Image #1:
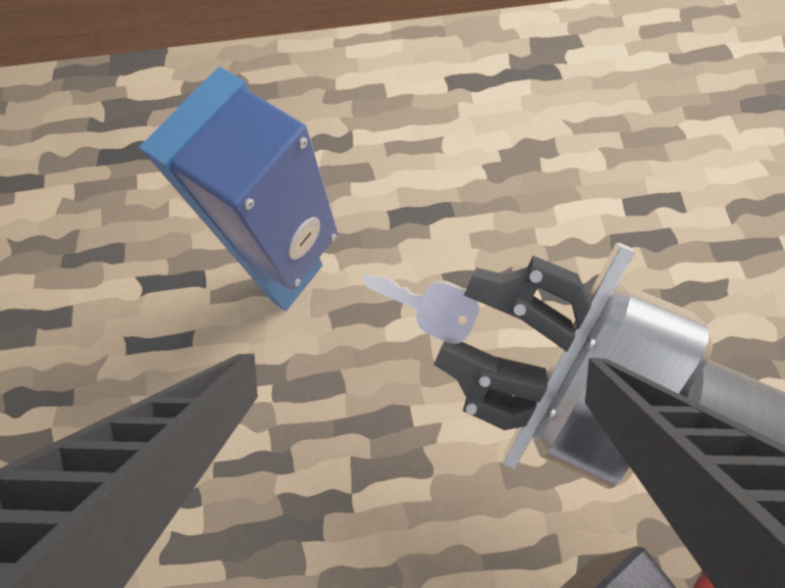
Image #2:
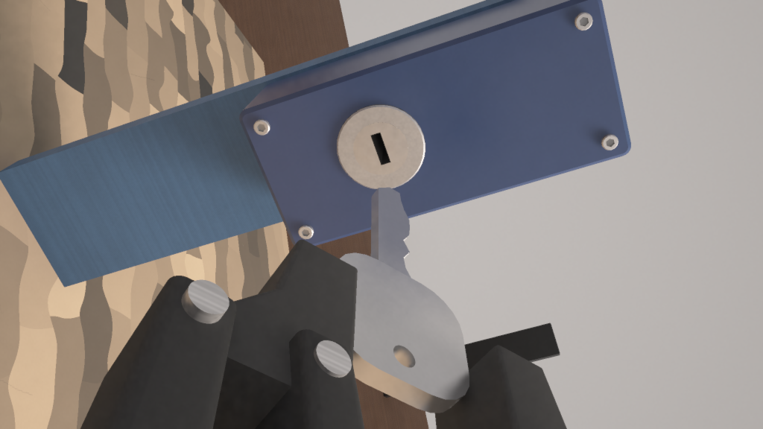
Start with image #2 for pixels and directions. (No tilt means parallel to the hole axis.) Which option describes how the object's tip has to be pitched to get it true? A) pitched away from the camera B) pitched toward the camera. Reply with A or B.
A
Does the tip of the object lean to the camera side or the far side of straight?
It leans to the camera side, by 9°.
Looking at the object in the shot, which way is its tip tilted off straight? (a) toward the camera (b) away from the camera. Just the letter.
a
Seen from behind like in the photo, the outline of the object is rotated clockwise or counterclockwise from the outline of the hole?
counterclockwise
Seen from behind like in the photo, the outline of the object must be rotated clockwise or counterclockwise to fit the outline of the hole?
clockwise
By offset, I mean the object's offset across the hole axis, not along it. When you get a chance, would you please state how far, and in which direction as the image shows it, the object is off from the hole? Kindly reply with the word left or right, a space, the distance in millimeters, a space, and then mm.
right 3.8 mm
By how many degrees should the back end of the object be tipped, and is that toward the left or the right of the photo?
4°, toward the left.
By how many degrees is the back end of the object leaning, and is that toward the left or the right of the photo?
4°, toward the right.
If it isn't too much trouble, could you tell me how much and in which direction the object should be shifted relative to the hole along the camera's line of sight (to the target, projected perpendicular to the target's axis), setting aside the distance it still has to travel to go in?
2.0 mm away from the camera
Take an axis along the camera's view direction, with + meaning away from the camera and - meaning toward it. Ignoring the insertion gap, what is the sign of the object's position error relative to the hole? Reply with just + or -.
-
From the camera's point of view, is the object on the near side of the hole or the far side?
The near side.
